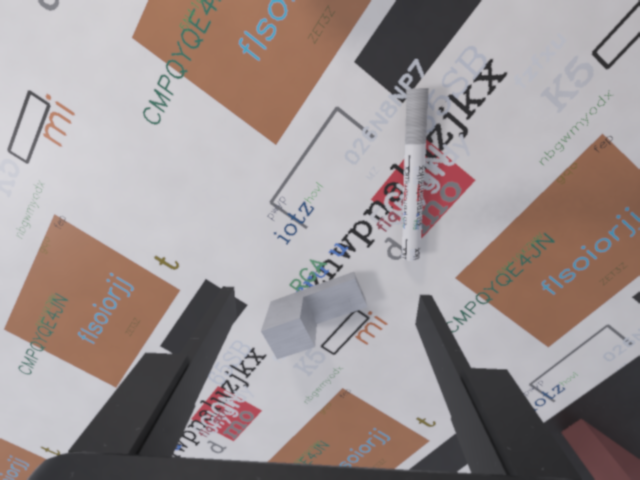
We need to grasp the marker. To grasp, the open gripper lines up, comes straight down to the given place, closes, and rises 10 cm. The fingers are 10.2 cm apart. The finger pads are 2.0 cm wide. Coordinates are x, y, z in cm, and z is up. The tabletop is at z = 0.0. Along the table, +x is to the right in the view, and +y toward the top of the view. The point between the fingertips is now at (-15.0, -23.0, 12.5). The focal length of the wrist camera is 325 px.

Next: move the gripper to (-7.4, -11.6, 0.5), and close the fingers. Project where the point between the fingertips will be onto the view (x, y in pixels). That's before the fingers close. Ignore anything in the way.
(427, 94)

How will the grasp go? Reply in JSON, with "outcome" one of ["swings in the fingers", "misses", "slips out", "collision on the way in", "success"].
{"outcome": "success"}

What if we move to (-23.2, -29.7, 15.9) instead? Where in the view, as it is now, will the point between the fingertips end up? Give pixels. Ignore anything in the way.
(172, 440)

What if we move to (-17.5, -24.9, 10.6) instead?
(286, 313)

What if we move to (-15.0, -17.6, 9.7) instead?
(327, 198)

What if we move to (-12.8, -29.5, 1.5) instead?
(350, 301)
